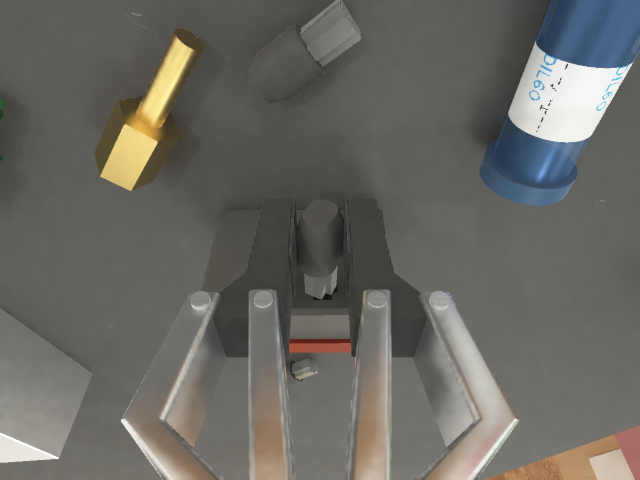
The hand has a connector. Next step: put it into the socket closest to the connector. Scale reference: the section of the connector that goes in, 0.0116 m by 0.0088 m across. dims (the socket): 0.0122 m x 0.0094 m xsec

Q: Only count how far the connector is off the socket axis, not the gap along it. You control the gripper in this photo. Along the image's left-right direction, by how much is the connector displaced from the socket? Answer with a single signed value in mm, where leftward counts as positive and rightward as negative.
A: +0.8 mm

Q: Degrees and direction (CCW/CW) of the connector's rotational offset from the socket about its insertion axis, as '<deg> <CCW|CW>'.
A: 26 CW

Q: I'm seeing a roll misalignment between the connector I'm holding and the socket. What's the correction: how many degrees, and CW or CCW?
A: 26° CCW

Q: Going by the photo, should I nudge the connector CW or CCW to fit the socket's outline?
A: Nudge it 26° CCW.

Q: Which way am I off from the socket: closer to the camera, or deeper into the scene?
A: Closer to the camera.
